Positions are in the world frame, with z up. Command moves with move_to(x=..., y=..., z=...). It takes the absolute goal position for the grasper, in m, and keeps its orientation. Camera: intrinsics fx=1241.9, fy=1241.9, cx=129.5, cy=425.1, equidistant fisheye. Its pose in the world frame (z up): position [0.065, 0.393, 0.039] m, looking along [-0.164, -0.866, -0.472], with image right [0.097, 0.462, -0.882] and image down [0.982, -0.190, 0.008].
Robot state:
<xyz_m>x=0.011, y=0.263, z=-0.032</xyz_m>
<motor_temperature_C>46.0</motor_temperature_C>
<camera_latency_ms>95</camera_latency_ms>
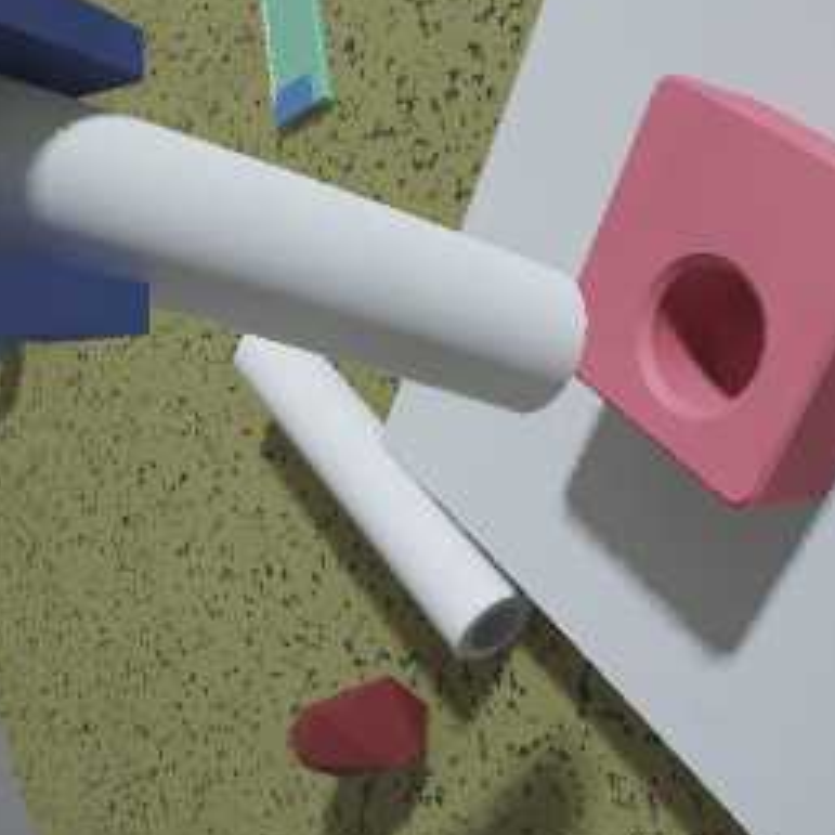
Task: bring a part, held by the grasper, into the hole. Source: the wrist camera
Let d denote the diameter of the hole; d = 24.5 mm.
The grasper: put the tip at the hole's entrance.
move_to(x=0.009, y=0.266, z=-0.071)
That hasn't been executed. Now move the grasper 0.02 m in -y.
move_to(x=0.011, y=0.243, z=-0.032)
